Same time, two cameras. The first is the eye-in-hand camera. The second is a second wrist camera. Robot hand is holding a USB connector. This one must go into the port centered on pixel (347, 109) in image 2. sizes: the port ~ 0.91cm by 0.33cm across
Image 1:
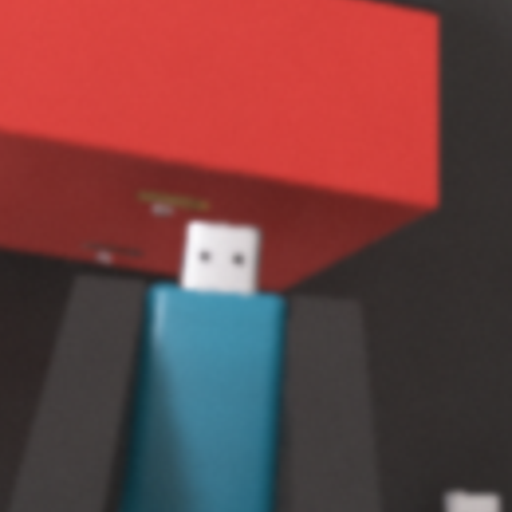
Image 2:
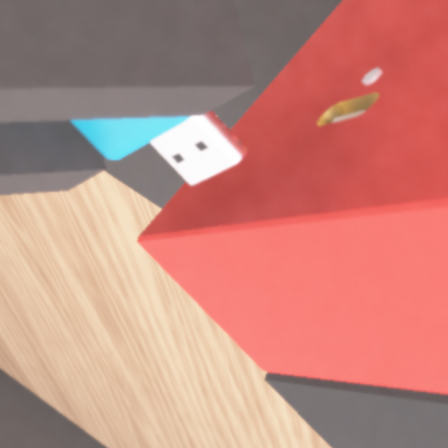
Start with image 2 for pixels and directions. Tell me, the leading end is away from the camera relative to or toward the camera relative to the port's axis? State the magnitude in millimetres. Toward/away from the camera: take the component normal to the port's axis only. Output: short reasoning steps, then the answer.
Image 2: leading end at (219, 168), port at (347, 109)
Image 1: leading end at (224, 227), port at (172, 200)
Let g be the gap along the axis, d the offset away from image 2's camera, and s the offset to the right in image 2
s ≈ -12.6 mm
In image 2 it looks 3.6 mm out along the axis: 0.96 g + 0.29 d + 0.02 s = 3.6
In image 1 it looks 6.0 mm across the axis (right is positive): 0.75 d - 0.67 s = 6.0
Solving: g = 5.0 mm, d = -3.3 mm
Answer: Toward, 3.3 mm

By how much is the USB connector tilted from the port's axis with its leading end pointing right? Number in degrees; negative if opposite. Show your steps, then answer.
Leading end at (219, 168)
10 mm back along its center line: (147, 93)
If it were straight, that would be at (147, 93)
The difference has a component of 0.0 px left
At about 10.78 px/mm, that's 0.0 / 10.78 = 0.0 mm
Its tail end leans asin(0.0 / 10) = 0° that way
Answer: 0

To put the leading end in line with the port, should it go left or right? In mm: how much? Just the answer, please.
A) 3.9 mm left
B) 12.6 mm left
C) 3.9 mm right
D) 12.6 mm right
D

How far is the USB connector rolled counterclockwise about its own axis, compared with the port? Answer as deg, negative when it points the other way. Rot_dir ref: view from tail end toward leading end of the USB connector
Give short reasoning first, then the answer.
Across its leading end, its midline runs from (213, 177) to (225, 160)
Matched to the port, that would run from (211, 177) to (227, 159)
So it's rolled about 17° counterclockwise
Answer: 17
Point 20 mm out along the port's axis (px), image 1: (150, 395)
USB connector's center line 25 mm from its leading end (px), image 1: (198, 501)
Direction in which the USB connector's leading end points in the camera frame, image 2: [0.69, 0.70, 0.18]
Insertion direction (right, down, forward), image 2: [0.69, 0.70, 0.18]
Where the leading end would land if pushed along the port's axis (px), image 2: (254, 205)
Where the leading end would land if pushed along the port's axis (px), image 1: (228, 179)

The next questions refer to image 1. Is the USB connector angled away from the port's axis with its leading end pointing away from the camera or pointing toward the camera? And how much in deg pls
0 degrees
